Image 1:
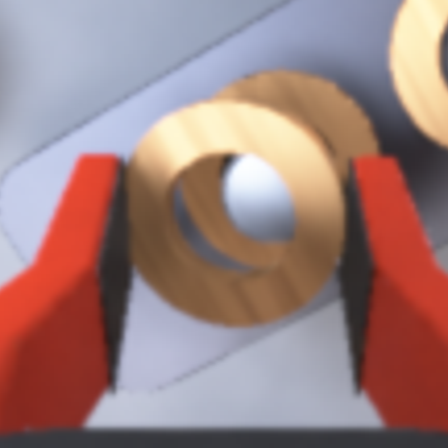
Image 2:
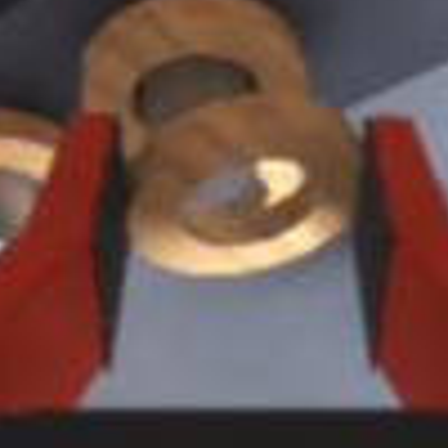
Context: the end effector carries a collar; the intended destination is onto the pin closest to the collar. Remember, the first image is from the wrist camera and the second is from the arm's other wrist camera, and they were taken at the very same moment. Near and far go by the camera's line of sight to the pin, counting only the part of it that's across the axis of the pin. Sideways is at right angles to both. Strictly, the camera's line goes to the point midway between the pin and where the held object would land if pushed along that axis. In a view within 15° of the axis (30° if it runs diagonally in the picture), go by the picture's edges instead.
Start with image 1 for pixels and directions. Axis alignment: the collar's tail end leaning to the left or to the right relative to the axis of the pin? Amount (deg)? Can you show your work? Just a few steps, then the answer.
Leading end at (237, 208)
10 mm back along its center line: (222, 224)
If it were straight, that would be at (229, 225)
The difference has a component of 6.1 px to the left
At about 6.46 px/mm, that's 6.1 / 6.46 = 0.9 mm
Its tail end leans asin(0.9 / 10) = 5° that way, so its leading end points to the right
Answer: left, 5 deg
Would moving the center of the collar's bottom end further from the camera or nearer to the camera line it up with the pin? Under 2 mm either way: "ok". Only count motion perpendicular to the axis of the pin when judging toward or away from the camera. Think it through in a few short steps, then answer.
Image 1: leading end at (237, 208), pin at (271, 195)
Image 2: leading end at (242, 173), pin at (205, 174)
Let g be the gap along the axis, d the offset away from image 1's camera, and s the offset to the right in image 1
s ≈ -4.5 mm
In image 1 it looks 4.0 mm out along the axis: 0.26 g + 0.96 d + 0.06 s = 4.0
In image 2 it looks 0.6 mm out along the axis: 0.8 g - 0.54 d - 0.24 s = 0.6
Solving: g = 2.0 mm, d = 3.9 mm
Answer: nearer
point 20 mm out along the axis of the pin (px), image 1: (259, 229)
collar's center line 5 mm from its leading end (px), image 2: (249, 199)
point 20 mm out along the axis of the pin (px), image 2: (218, 285)
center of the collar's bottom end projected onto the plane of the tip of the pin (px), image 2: (240, 163)
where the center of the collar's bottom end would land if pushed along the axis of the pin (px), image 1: (238, 205)
